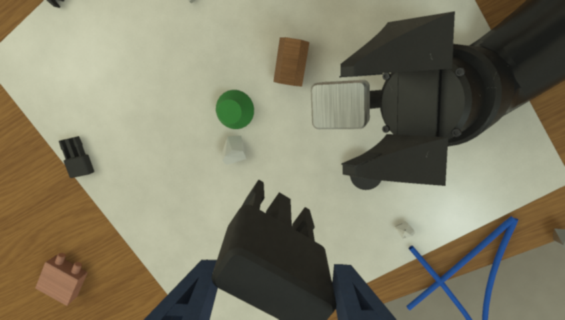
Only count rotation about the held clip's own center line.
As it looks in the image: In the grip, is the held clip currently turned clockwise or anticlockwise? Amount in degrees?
Clockwise, 31 deg
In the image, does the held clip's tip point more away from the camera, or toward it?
Away
